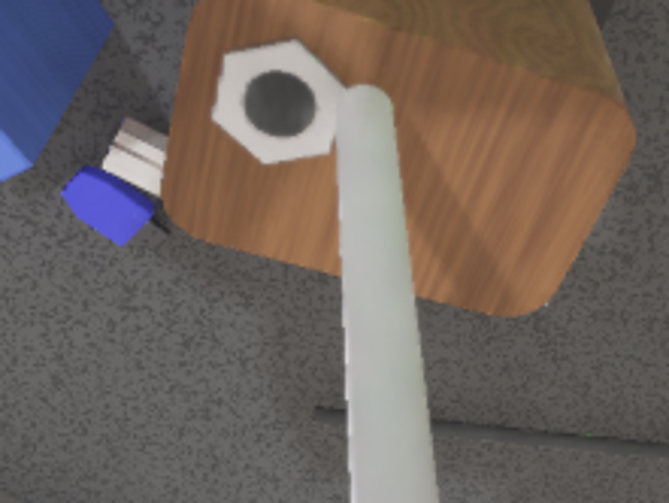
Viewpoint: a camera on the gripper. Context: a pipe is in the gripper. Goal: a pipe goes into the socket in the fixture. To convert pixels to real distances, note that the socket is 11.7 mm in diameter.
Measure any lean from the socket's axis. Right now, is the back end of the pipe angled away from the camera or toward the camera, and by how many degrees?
Away from the camera, 3.8 degrees

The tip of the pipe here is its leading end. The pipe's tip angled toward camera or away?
toward

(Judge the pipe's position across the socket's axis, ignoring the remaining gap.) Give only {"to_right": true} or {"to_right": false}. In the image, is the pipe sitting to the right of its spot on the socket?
{"to_right": true}

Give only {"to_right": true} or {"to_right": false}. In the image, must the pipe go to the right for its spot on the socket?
{"to_right": false}

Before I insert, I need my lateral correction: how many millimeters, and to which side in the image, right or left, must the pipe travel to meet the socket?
13.1 mm, left

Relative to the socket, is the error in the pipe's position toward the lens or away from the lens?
Toward the lens

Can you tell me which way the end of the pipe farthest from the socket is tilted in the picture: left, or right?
Right
